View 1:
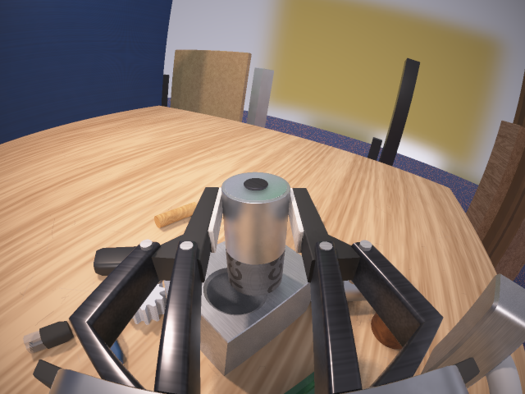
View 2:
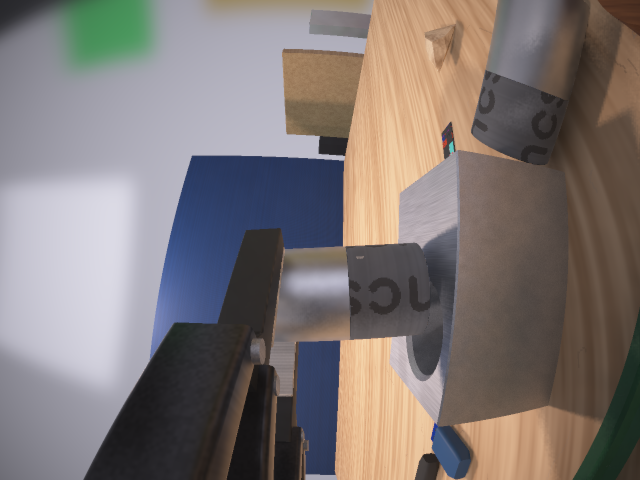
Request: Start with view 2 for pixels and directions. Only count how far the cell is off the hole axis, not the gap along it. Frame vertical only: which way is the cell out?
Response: Toward the top

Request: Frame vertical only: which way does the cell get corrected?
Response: Toward the bottom

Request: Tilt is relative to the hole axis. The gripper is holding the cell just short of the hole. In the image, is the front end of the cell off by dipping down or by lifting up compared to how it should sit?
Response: up

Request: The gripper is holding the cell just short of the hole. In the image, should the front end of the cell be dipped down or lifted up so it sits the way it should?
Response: down

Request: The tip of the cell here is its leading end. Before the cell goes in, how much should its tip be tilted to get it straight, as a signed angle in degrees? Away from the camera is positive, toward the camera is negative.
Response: +6°

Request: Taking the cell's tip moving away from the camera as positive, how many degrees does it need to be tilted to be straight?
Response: 6°

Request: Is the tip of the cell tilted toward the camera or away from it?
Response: toward
